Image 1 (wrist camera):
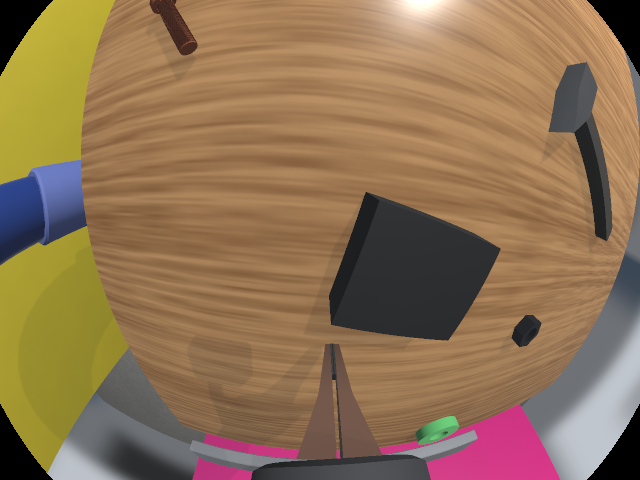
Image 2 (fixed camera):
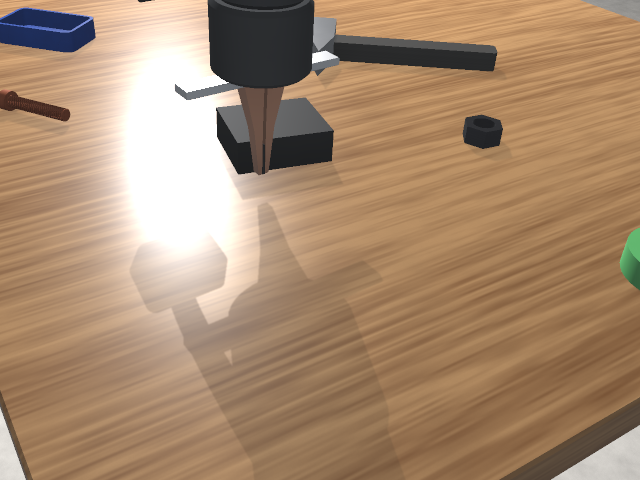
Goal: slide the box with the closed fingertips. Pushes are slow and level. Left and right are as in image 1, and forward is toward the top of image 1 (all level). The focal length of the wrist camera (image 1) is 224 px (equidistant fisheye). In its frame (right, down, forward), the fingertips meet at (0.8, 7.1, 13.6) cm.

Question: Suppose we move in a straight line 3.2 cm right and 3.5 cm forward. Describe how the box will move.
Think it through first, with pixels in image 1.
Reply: The push goes from (331, 346) to (386, 303).
In image 1, it goes mostly right.
The center of mass is at (415, 275).
The push's line passes through the center of mass.
Pushing right, through the center of mass, slides it with almost no turn.
Answer: It slides along with almost no turn.

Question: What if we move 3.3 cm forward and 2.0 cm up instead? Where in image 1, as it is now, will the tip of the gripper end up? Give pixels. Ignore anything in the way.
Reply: (335, 331)

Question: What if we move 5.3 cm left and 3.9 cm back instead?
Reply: (262, 376)

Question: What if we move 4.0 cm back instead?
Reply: (330, 380)

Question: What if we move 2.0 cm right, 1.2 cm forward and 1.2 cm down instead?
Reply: (360, 320)
